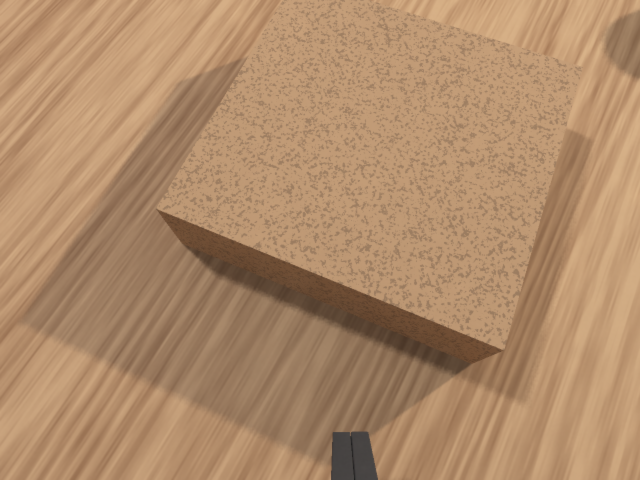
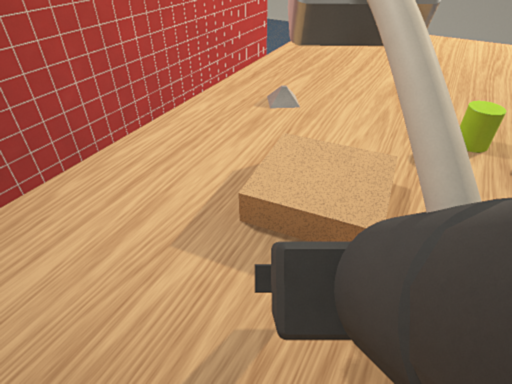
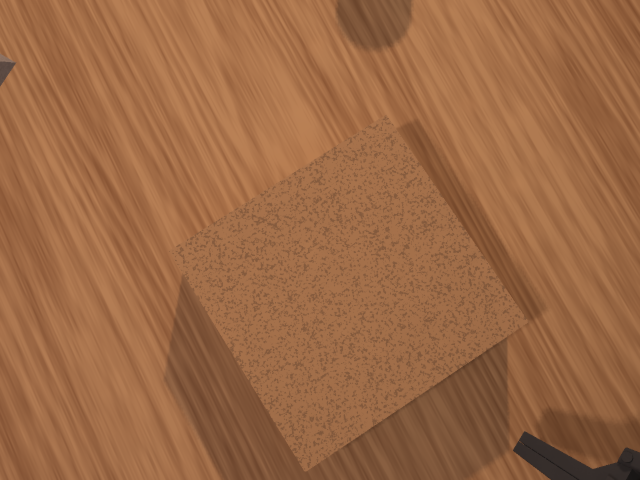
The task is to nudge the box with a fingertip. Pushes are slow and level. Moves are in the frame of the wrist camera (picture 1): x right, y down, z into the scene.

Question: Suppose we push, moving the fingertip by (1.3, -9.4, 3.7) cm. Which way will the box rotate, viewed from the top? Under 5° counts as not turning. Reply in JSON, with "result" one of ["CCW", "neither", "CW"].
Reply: {"result": "neither"}

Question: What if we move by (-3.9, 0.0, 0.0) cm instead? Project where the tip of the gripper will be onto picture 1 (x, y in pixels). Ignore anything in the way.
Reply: (233, 453)

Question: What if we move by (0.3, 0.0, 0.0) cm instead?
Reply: (359, 453)

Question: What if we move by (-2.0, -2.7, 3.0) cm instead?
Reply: (294, 350)

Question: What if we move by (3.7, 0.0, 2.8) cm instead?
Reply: (441, 421)

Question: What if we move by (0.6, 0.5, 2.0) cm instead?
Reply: (362, 441)
